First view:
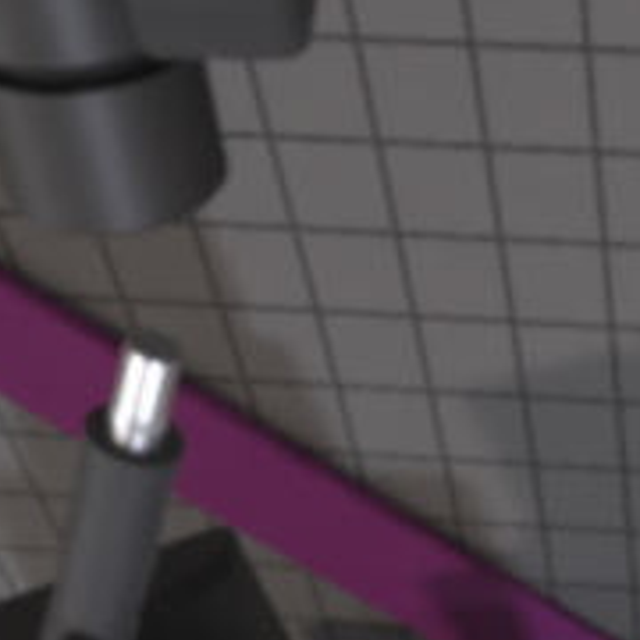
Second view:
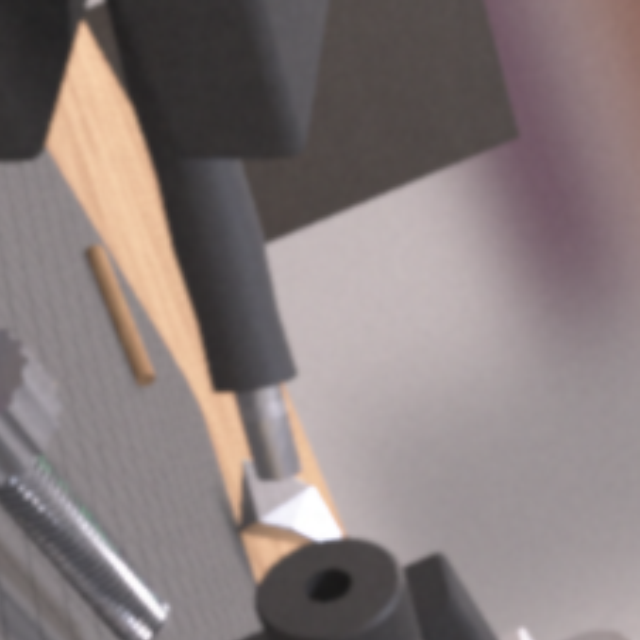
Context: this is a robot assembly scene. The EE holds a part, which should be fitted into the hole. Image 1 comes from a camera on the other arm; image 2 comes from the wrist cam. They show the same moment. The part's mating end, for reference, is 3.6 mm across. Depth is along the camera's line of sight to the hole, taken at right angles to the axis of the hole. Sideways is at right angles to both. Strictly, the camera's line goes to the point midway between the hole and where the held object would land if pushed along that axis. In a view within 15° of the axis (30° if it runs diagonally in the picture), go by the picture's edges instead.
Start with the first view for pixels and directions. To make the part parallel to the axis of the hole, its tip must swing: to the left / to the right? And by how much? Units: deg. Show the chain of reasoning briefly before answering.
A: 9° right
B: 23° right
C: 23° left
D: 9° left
Tip at (155, 346)
20 mm back along its center line: (103, 575)
If it were straight, that would be at (222, 589)
The difference has a component of 111.8 px to the left
At about 14.47 px/mm, that's 111.8 / 14.47 = 7.7 mm
Its tail end leans asin(7.7 / 20) = 23° that way, so its tip points to the right
Final answer: C
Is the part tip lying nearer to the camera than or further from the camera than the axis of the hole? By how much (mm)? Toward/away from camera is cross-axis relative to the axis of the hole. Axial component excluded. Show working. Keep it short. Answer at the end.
The first view: tip at (155, 346), hole at (120, 183)
The second view: tip at (279, 474), hole at (328, 585)
Let g be the gap along the axis, d the offset away from the first view's camera, and s the offset to the right in the first view
s ≈ -0.6 mm
In the first view it looks 9.6 mm out along the axis: 0.89 g - 0.45 d = 9.6
In the second view it looks -0.8 mm across the axis (right is positive): -0.91 d - 0.42 s = -0.8
Solving: g = 11.4 mm, d = 1.2 mm
Final answer: Further, 1.2 mm
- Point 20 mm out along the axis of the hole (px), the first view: (197, 468)
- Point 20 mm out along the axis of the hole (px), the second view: (262, 385)
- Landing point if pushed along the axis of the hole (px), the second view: (315, 580)
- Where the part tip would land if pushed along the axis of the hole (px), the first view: (107, 175)
